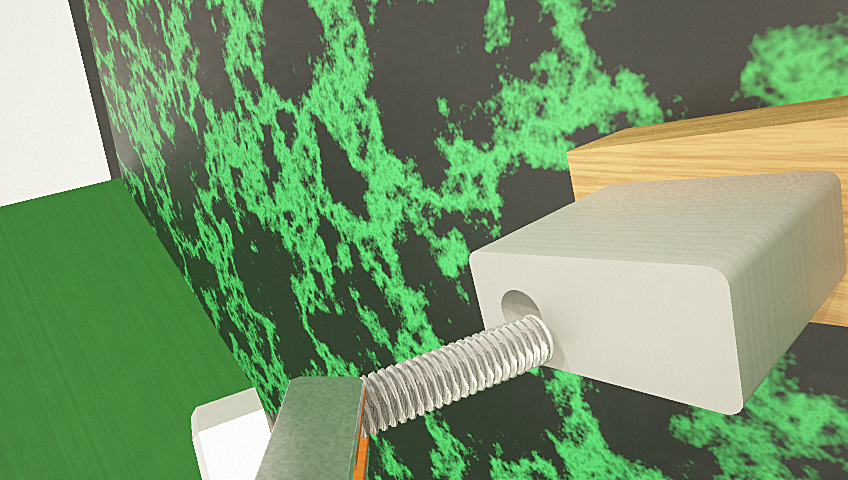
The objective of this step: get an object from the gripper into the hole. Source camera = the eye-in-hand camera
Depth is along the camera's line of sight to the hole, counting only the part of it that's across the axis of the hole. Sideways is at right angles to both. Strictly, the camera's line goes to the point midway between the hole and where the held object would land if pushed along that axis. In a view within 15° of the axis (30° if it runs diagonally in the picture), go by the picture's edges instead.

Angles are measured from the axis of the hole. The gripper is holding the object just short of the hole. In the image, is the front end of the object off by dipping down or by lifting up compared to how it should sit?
down
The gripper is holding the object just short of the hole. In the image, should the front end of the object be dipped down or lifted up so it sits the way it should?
up
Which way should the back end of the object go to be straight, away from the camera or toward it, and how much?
Toward the camera, 9 degrees.
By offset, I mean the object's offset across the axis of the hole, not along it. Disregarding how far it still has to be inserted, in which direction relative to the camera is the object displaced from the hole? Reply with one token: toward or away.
toward
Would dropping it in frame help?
No
